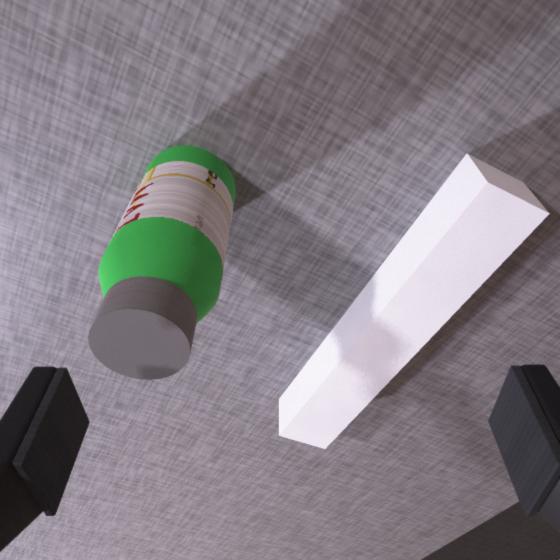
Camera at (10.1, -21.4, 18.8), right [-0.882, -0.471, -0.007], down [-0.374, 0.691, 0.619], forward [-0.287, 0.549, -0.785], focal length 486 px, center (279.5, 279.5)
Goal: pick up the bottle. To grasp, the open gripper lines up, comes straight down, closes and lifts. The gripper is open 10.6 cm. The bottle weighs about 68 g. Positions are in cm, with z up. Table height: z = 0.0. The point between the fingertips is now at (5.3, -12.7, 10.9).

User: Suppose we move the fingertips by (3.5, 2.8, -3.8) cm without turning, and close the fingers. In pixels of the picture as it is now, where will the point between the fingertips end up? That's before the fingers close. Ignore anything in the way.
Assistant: (151, 318)

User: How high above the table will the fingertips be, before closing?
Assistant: 7.1 cm

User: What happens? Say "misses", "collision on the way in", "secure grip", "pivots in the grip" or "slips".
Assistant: secure grip

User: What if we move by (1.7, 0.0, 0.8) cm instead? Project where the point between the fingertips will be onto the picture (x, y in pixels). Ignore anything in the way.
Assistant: (221, 400)

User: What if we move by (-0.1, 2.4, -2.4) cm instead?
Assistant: (255, 376)

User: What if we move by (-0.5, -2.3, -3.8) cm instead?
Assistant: (339, 249)

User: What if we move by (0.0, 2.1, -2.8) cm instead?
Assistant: (255, 361)

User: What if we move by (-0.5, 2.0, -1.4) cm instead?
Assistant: (270, 400)

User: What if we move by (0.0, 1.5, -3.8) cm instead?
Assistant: (265, 326)

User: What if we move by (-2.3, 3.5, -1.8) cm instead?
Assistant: (296, 431)
